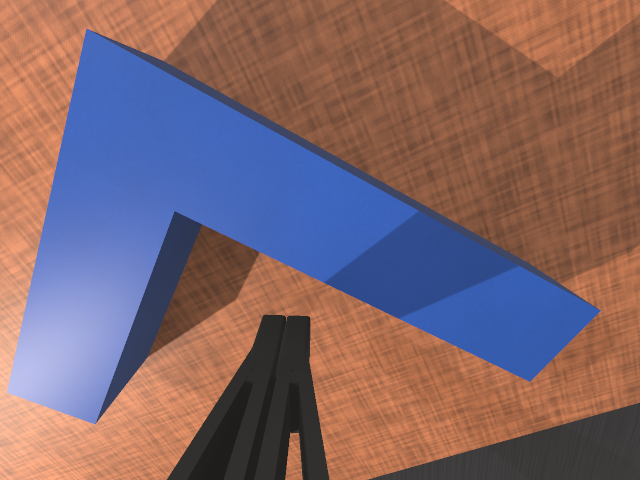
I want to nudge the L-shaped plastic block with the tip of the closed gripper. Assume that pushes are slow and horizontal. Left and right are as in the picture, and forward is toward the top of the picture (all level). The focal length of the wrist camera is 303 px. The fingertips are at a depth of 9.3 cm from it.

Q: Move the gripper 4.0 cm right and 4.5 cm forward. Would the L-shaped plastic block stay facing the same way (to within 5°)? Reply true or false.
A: false

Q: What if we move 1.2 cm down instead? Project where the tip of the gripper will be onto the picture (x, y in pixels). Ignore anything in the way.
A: (291, 312)

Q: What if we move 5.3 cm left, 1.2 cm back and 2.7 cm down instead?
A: (165, 315)

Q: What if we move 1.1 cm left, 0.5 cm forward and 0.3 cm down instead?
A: (251, 314)
